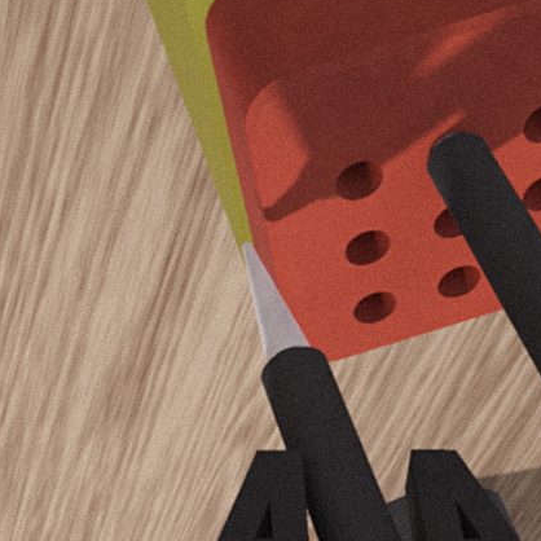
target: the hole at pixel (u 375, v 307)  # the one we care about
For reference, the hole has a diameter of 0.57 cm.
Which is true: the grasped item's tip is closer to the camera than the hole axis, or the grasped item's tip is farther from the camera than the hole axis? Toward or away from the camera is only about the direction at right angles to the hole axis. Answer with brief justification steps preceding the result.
Tip at [246, 245], hole at [375, 307]
Gap along the axis ≈ 1.5 mm
Pushed straight in, it lands at [243, 236]
Its miss has a component of 116.6 px closer to the camera
Scale that way ≈ 5.53 px/mm
Offset = 116.6 / 5.53 = 21.1 mm
Answer: Closer
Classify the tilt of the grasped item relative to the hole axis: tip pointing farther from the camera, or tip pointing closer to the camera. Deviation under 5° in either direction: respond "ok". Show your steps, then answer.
If it were straight, the grasped item would be seen about 46° from end-on
It's seen about 46° from end-on
Its tail end leans 46 - 46 = 0°
Answer: ok
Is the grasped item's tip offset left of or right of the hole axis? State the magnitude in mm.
11.2 mm left
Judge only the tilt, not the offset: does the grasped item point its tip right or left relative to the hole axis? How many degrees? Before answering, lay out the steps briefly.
Tip at [246, 245]
30 mm back along its center line: [325, 451]
If it were straight, that would be at [325, 453]
The difference has a component of 0.9 px right
At about 10.28 px/mm, that's 0.9 / 10.28 = 0.1 mm
Its tail end leans asin(0.1 / 30) = 0° that way
Answer: 0°
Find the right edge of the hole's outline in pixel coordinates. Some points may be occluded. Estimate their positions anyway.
[396, 299]
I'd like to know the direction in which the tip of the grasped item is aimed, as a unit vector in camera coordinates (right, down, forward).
[-0.23, -0.70, 0.67]
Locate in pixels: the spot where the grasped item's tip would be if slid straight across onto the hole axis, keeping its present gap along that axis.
[379, 316]
